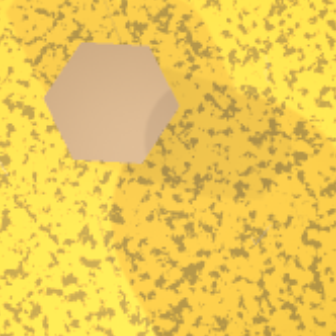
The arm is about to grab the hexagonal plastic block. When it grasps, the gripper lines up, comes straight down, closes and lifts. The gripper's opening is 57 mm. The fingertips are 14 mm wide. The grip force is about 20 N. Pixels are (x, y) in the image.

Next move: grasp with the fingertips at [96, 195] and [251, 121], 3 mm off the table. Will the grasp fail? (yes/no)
yes
